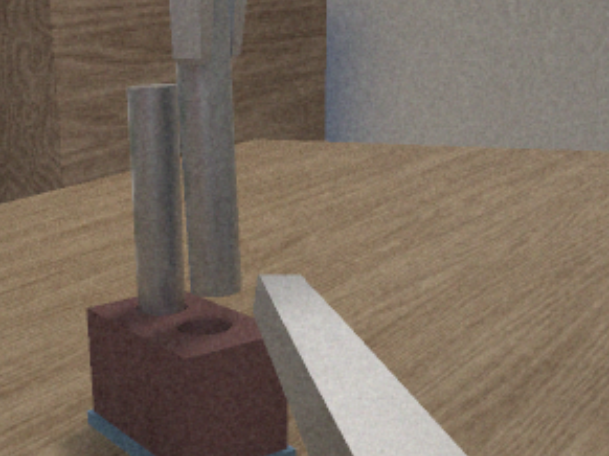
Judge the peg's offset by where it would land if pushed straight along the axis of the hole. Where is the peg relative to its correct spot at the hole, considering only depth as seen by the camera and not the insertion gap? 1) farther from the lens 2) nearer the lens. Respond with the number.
1
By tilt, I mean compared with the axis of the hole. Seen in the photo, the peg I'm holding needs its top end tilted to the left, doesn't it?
No
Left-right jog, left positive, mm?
3.7 mm
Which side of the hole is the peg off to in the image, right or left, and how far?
Right, 3.7 mm
